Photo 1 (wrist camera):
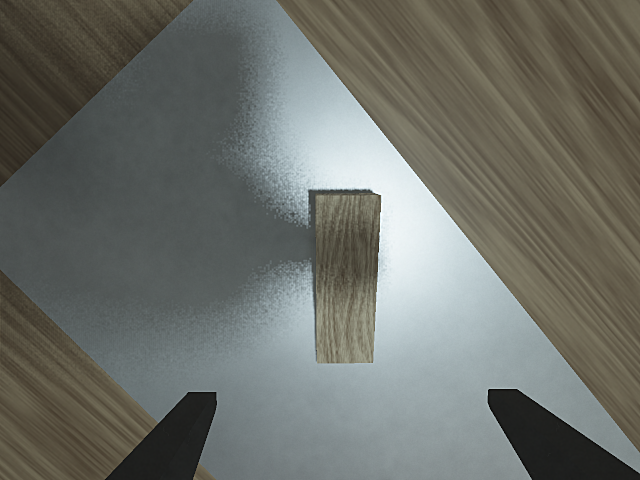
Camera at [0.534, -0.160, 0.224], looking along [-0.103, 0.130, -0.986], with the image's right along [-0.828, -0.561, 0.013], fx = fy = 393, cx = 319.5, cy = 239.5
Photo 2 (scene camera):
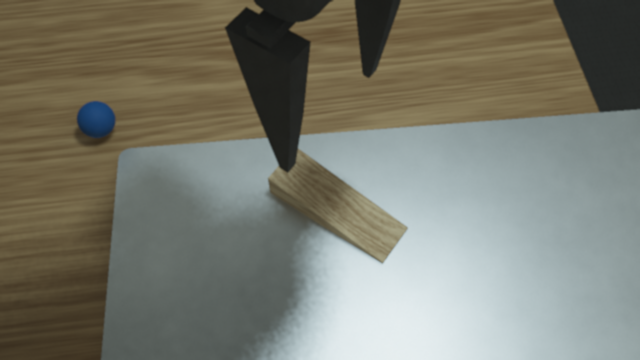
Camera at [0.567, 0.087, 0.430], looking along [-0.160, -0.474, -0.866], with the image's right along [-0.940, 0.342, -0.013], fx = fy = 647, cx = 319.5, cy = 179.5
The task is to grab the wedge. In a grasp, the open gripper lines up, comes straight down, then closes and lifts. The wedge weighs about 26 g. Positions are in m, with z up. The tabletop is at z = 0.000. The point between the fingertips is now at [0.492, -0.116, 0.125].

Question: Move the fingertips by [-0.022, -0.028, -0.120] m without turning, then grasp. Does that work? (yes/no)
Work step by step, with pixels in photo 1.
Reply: Open fingertips: [327, 262] and [457, 261]
Their height above the table: 0.005 m
Way in: a finger hits the wedge at [318, 263].
Answer: no

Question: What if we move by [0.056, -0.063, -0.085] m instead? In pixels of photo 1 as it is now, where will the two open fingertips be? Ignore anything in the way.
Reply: [231, 121] and [395, 121]

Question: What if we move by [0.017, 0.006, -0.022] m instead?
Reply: [179, 348] and [406, 346]
